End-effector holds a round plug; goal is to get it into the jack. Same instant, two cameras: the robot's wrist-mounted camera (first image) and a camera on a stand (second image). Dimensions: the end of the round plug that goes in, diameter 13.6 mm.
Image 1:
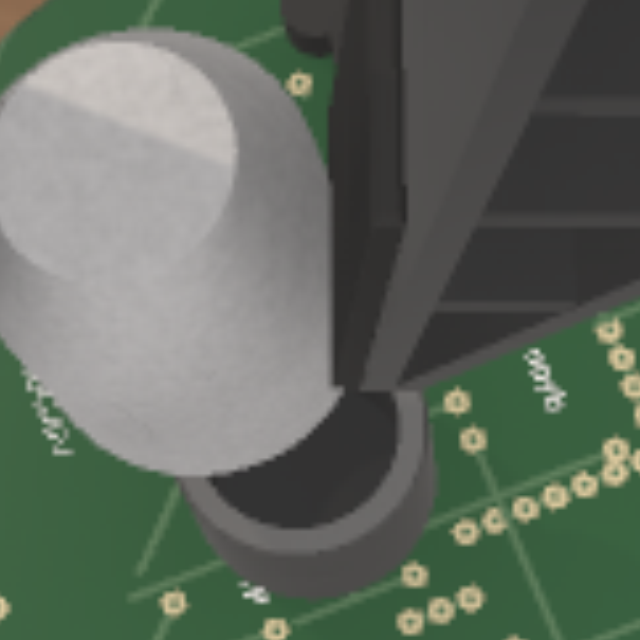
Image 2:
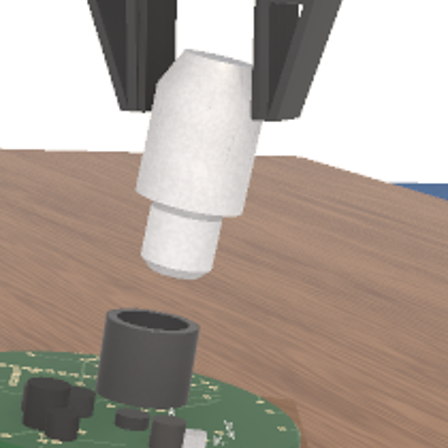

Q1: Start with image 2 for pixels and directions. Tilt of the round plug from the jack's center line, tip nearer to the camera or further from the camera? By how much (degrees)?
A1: 1 degree further
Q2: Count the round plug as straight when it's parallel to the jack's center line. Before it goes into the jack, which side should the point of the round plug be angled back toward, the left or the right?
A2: It should be angled back toward the right.
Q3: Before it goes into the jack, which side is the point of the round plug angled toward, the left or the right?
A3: It's angled toward the left.
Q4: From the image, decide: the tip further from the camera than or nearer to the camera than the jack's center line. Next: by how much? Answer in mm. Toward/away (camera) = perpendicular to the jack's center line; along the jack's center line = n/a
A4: 2.1 mm nearer
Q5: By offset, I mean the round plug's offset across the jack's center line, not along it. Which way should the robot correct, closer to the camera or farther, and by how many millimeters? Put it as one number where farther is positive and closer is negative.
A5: +2.1 mm
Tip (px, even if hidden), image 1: (237, 373)
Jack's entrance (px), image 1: (297, 429)
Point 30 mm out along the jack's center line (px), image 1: (256, 305)
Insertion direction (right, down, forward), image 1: [0.12, 0.27, 0.96]
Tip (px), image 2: (174, 271)
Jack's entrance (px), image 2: (153, 320)
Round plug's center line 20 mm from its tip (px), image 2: (195, 170)
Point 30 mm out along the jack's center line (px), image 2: (176, 167)
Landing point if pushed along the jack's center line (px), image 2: (165, 325)
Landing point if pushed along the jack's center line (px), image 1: (252, 413)
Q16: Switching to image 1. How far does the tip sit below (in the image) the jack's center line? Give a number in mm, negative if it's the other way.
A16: -1.2
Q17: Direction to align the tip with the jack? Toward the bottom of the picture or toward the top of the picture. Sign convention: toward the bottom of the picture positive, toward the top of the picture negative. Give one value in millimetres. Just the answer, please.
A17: 1.2
